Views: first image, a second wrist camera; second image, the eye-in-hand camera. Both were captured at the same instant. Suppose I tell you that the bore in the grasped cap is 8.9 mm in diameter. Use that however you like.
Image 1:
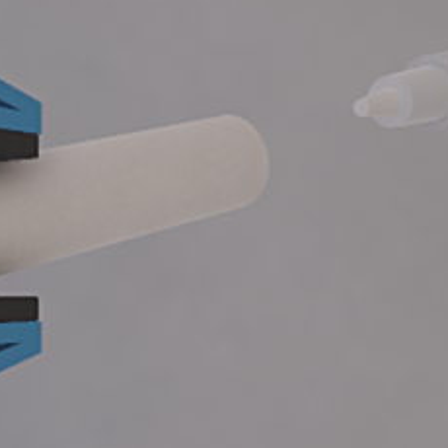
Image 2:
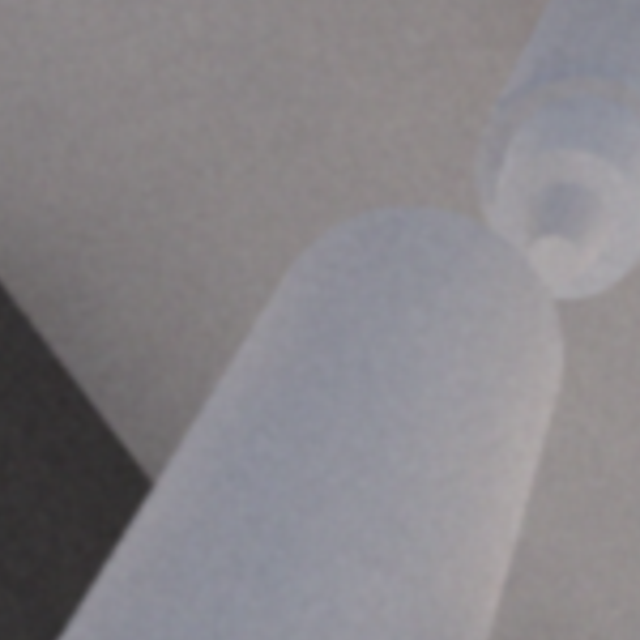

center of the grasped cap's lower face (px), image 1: (232, 161)
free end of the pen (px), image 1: (361, 108)
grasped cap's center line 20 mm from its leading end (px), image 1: (123, 187)
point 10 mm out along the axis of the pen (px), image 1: (320, 116)
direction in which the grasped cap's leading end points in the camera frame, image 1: [0.68, -0.21, 0.70]
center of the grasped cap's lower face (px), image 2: (414, 348)
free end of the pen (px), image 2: (553, 261)
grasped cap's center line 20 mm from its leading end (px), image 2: (345, 505)
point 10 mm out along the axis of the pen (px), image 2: (534, 315)
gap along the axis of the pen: 26.2 mm
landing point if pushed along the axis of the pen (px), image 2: (483, 200)
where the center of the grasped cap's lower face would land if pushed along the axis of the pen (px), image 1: (347, 133)
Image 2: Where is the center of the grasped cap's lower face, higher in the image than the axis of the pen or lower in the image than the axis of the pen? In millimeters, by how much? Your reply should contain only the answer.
higher, 2.7 mm
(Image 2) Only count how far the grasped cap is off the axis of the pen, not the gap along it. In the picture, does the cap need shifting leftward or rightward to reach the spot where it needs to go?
It needs shifting rightward.
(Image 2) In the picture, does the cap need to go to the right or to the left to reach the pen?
It needs to go to the right.
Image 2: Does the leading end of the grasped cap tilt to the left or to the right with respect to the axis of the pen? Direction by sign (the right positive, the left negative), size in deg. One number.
0
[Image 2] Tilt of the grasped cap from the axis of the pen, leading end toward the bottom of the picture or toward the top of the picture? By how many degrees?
0°
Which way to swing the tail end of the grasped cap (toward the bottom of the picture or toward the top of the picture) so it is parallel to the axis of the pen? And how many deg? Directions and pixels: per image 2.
0°
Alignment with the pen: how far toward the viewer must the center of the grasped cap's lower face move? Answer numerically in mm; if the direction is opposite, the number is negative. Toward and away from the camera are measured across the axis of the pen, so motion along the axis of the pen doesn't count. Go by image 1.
3.0
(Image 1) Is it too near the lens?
No
